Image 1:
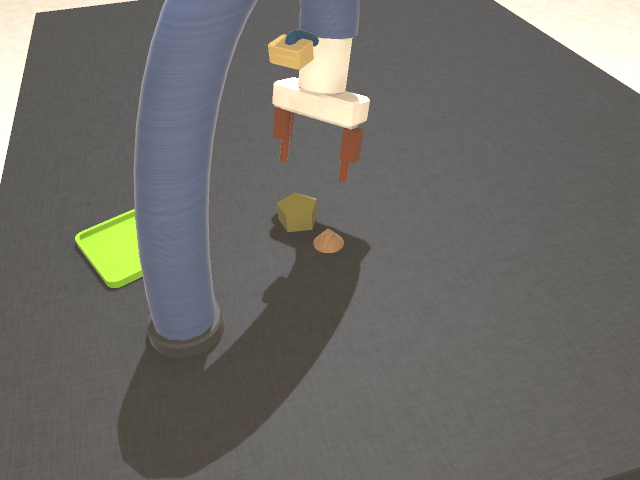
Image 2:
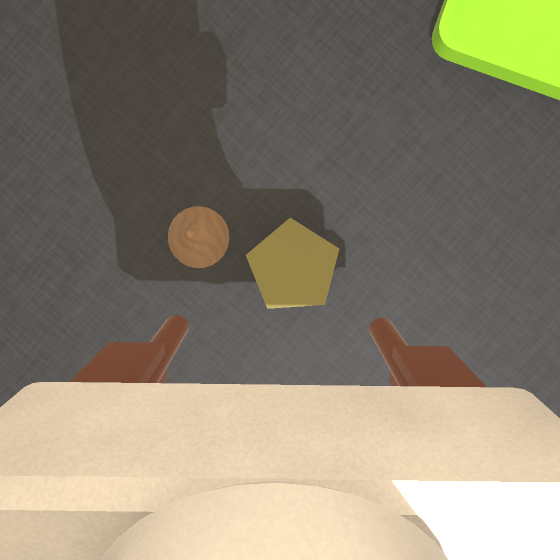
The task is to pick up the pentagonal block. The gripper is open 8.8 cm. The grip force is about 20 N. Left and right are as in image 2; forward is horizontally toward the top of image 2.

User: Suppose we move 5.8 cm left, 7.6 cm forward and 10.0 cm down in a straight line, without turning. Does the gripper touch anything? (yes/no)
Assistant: yes
